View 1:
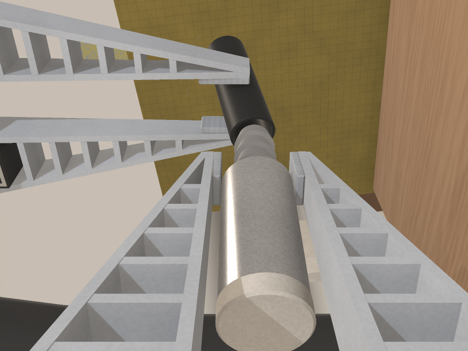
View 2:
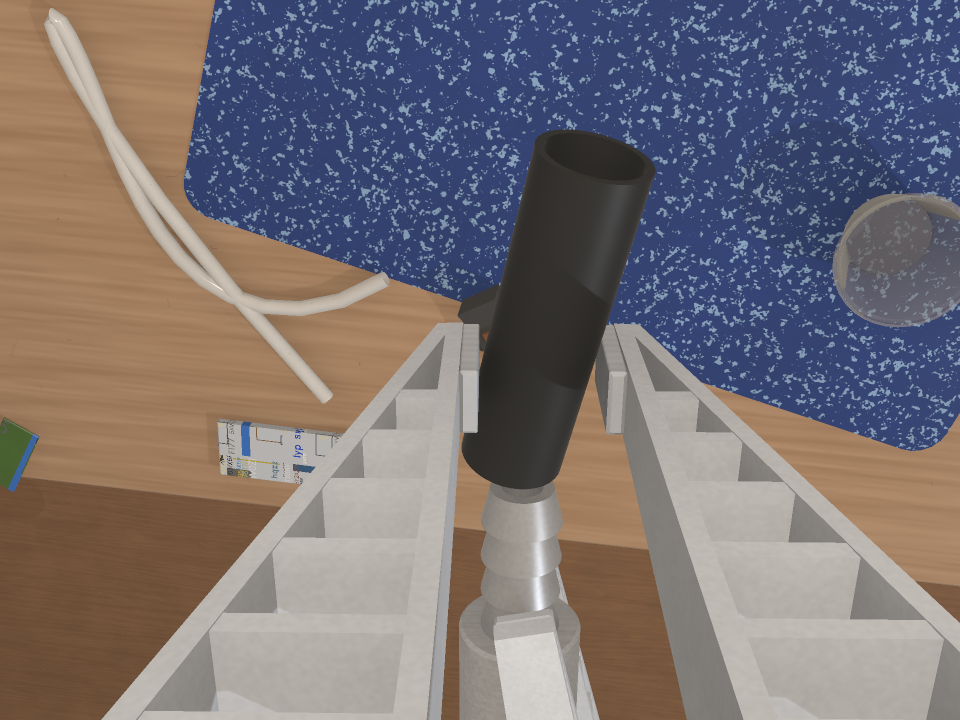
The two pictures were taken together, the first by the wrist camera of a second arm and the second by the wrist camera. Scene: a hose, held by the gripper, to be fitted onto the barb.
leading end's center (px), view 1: [253, 134]
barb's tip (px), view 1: [253, 138]
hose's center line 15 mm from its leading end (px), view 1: [244, 107]
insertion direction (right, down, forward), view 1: [0.00, 0.57, -0.82]
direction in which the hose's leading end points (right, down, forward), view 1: [0.19, 0.71, -0.67]
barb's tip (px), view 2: [522, 486]
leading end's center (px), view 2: [511, 455]
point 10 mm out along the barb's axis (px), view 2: [523, 431]
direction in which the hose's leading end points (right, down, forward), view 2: [-0.19, 0.80, 0.56]
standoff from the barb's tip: 0.006 m
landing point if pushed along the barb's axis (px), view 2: [510, 486]
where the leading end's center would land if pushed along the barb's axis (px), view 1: [253, 143]
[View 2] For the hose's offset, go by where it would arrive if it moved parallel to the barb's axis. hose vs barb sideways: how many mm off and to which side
2 mm, left
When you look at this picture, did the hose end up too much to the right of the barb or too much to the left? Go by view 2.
left
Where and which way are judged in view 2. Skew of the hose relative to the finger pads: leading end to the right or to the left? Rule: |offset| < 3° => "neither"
left
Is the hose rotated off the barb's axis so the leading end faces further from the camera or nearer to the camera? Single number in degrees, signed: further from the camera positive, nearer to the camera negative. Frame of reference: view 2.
11
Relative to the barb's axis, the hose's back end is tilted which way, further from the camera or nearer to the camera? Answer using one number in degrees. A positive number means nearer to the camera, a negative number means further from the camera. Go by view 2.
11
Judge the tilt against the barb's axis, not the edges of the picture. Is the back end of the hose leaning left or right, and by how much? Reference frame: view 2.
Right, 12°
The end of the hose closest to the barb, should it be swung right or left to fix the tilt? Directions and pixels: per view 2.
It should be swung right.
